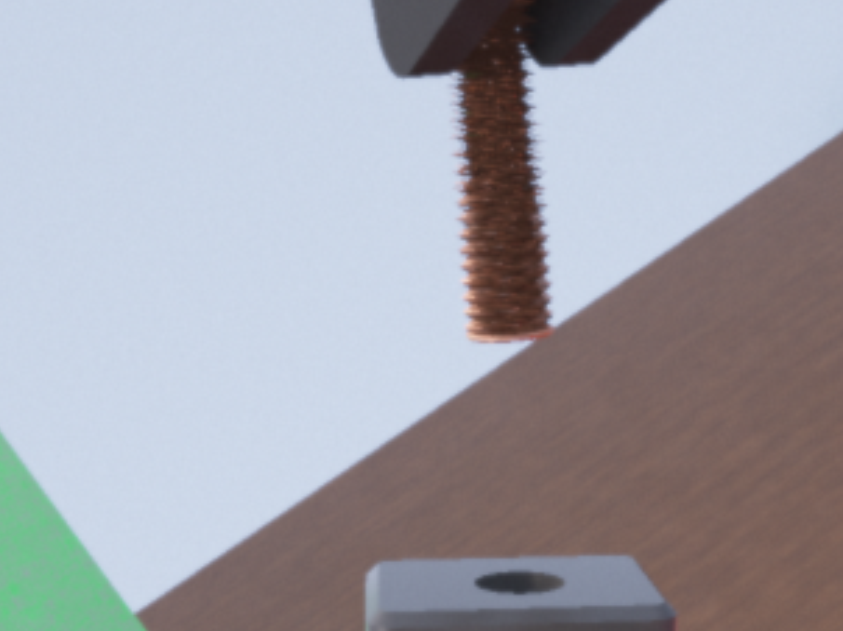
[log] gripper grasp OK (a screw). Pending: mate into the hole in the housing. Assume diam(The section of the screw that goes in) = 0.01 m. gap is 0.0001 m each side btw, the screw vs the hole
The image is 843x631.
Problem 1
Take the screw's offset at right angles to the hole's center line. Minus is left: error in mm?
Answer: -1 mm

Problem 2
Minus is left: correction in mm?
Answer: 1 mm

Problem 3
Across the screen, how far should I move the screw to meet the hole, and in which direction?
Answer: 1 mm to the right

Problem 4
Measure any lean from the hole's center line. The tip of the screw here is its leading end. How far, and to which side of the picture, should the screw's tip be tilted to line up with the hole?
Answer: 3.8° to the left

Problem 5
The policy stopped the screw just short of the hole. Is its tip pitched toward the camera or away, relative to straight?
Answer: Its tip is pitched away from the camera.

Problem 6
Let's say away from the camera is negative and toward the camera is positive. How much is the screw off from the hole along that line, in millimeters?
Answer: -3 mm

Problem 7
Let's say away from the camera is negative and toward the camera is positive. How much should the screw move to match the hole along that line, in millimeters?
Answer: +3 mm

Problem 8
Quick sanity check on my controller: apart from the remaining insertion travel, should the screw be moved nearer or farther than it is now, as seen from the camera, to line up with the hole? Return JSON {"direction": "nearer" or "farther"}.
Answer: {"direction": "nearer"}
